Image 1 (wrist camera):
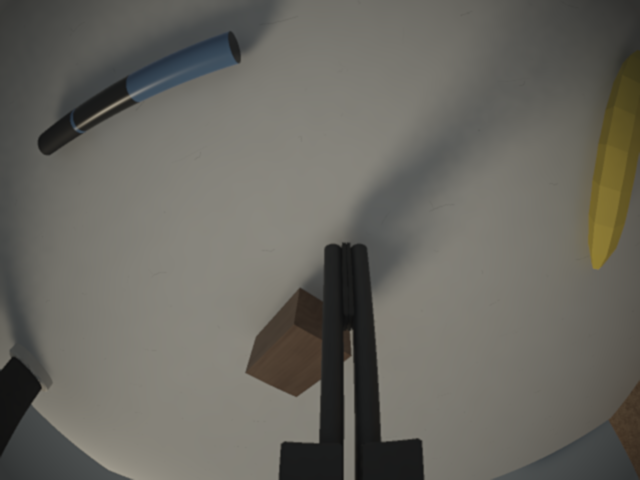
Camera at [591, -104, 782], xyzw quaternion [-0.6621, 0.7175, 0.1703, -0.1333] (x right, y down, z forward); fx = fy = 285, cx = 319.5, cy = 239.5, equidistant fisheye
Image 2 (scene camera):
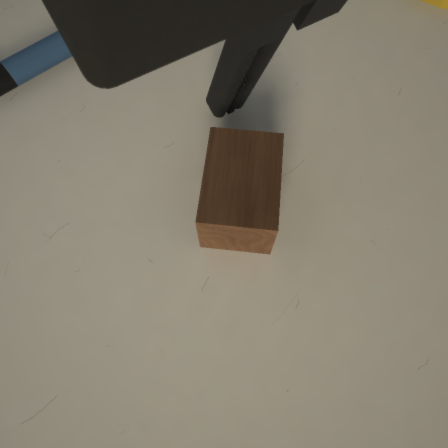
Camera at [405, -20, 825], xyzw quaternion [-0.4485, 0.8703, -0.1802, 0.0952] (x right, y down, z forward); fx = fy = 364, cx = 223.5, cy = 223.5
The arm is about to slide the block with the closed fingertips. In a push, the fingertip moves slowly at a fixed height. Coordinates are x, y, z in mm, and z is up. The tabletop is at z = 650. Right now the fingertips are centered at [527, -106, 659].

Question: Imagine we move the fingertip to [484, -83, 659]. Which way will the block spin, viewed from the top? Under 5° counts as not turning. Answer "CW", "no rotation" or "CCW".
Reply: no rotation

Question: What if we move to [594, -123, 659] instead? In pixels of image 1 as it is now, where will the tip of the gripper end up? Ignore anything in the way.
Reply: [376, 108]
